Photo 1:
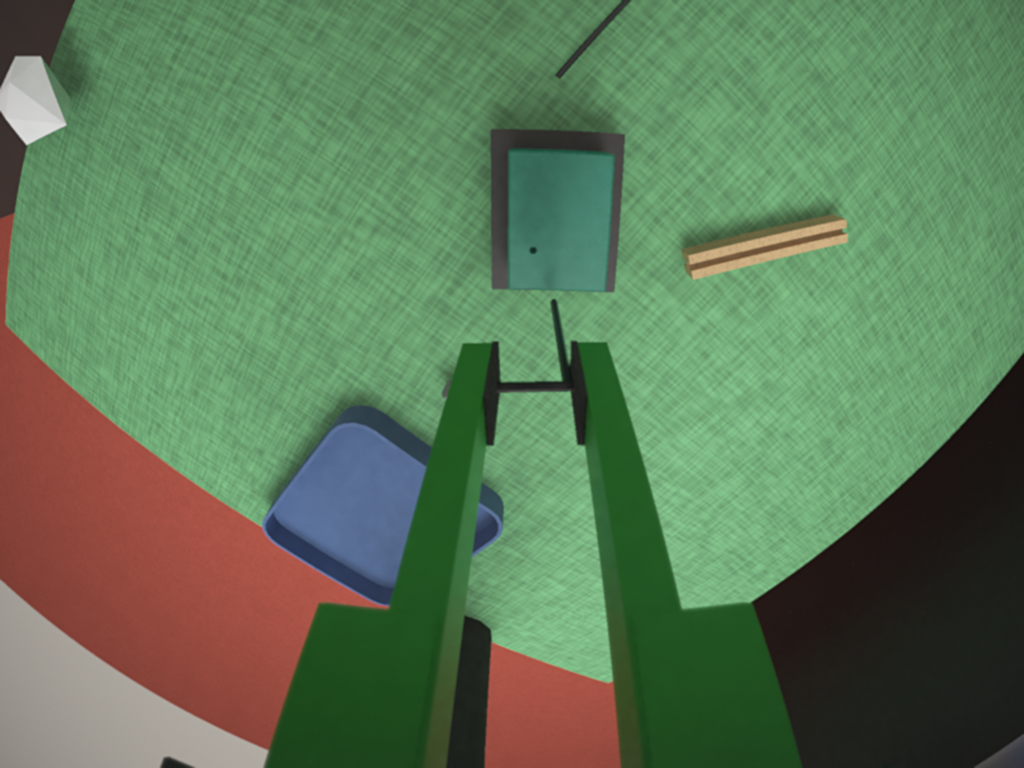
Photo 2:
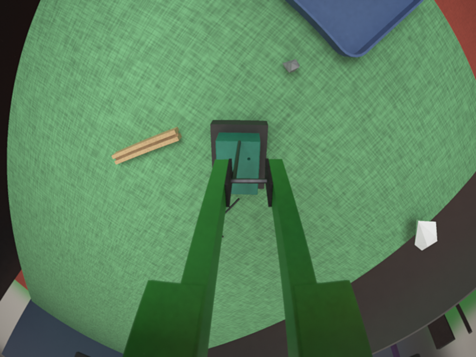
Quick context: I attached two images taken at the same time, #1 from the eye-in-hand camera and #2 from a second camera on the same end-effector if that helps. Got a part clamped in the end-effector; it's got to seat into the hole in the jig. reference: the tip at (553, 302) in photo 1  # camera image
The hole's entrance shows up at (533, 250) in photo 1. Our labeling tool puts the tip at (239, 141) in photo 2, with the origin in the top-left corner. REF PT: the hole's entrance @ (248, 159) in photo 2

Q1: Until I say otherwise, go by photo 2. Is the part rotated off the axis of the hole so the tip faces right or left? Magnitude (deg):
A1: 1 degree right
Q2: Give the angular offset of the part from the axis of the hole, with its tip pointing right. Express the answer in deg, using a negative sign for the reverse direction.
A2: 1
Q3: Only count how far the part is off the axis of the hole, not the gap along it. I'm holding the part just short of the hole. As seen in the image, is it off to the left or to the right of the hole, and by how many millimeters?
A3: To the left, 9.3 mm
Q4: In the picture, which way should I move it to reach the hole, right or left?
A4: right
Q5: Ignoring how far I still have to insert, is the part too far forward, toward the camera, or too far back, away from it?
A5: It's too far forward.
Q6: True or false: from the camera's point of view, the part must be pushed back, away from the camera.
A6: True
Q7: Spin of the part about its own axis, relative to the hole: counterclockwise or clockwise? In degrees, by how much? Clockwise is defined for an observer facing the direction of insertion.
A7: Hard to tell from this view: somewhere between 3 degrees clockwise and 29 degrees counterclockwise. A closer look or another angle would help.
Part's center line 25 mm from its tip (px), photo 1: (558, 325)
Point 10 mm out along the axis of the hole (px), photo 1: (533, 256)
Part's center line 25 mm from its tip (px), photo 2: (237, 152)
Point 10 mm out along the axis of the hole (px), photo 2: (248, 163)
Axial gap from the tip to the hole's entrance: 6.8 mm
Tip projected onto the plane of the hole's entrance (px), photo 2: (239, 139)
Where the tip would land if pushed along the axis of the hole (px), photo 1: (553, 296)
